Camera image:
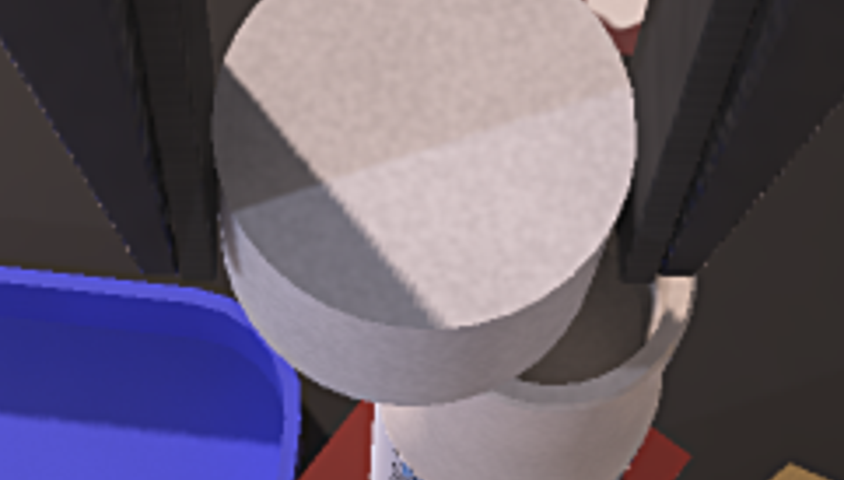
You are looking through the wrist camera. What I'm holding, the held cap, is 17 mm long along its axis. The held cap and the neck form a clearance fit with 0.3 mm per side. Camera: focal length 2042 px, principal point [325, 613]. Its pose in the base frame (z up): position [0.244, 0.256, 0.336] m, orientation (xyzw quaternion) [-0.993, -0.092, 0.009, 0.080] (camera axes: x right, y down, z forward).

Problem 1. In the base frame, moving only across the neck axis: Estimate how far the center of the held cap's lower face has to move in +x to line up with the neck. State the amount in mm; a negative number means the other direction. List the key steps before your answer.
Move right ≈ 10.7 mm, along [1.00, -0.03, 0.00]
Move away from the camera ≈ 1.6 mm, along [0.03, 1.00, 0.00]
x: 10.7 × 1.0 + 1.6 × 0.03 = 10.7 mm
=> +10.7
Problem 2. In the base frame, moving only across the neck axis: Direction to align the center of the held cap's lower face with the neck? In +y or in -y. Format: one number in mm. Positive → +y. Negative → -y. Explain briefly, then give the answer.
Move right ≈ 10.7 mm, along [1.00, -0.03, 0.00]
Move away from the camera ≈ 1.6 mm, along [0.03, 1.00, 0.00]
y: 10.7 × -0.03 + 1.6 × 1.0 = 1.3 mm
=> +1.3
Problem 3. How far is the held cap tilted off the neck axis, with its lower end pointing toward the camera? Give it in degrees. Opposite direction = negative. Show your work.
If it were straight, the held cap would be seen about 20° from end-on
It's seen about 22° from end-on
Its tail end leans 22 - 20 = 2° away from the camera, so its lower end points toward the camera
=> +2
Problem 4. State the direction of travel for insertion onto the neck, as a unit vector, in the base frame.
[0.00, 0.00, -1.00]
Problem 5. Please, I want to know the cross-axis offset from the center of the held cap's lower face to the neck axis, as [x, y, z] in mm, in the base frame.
[10.7, 1.3, 0.0]
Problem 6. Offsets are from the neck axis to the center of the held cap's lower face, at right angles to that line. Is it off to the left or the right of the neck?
left
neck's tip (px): [552, 270]
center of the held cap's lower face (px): [409, 226]
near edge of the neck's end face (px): [525, 402]
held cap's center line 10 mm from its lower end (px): [418, 168]
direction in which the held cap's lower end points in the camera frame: [-0.01, 0.19, 0.98]
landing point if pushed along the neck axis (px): [406, 261]
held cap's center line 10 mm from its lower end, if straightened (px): [415, 173]
